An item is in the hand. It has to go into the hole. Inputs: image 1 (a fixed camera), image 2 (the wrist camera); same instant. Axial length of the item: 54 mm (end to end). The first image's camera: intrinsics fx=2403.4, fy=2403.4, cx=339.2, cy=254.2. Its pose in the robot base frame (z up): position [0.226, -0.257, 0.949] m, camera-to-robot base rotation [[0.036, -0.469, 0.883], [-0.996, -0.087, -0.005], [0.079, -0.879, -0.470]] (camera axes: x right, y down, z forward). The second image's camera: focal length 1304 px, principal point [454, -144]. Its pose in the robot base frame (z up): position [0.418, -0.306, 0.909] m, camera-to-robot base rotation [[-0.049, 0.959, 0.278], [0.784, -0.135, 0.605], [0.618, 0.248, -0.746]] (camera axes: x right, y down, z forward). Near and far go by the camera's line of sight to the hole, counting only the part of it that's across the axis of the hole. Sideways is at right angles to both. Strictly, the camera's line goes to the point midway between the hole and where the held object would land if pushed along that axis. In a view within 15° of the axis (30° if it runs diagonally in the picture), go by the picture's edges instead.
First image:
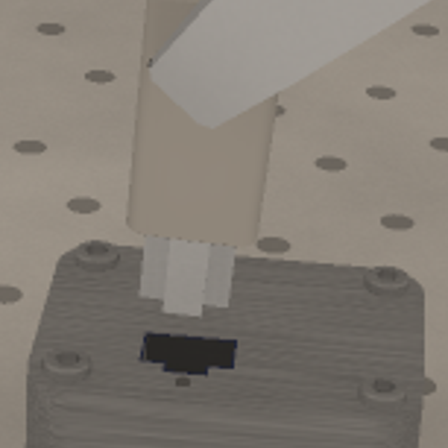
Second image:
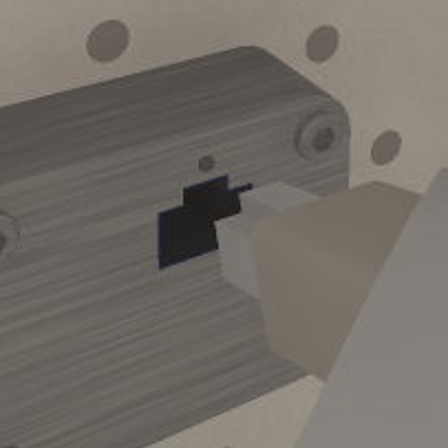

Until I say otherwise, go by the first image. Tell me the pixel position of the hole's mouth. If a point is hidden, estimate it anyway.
[188, 350]
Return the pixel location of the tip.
[185, 285]
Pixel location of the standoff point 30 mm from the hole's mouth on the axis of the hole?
[200, 152]
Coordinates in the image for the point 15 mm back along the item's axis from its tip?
[195, 204]
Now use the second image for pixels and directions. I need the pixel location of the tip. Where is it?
[265, 234]
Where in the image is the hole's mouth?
[206, 225]
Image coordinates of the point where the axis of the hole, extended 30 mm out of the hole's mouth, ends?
[342, 356]
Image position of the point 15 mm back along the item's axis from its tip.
[328, 263]
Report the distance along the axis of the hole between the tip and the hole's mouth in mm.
13.2 mm
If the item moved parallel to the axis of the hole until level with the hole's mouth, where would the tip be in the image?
[209, 183]
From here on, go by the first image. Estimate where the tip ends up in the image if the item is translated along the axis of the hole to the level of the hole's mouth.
[181, 371]
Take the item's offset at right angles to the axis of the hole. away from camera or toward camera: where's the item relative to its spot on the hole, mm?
toward camera, 5.5 mm
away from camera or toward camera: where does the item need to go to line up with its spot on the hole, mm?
away from camera, 5.5 mm
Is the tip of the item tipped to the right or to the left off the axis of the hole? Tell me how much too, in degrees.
left, 2.5°
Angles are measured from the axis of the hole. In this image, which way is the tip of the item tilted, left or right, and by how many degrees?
Left, 2.5 degrees
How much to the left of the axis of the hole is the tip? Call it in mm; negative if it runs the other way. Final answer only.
0.9
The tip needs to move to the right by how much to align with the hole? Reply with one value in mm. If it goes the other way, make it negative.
0.9
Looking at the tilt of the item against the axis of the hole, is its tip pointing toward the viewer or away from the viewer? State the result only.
away
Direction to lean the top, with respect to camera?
Away from the camera.
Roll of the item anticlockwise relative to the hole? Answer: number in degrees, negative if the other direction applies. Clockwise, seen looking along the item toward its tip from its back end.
0.7
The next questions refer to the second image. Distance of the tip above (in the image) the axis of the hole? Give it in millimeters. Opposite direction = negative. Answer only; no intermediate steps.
3.8
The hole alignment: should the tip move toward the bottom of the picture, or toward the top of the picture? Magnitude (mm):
down, 3.8 mm
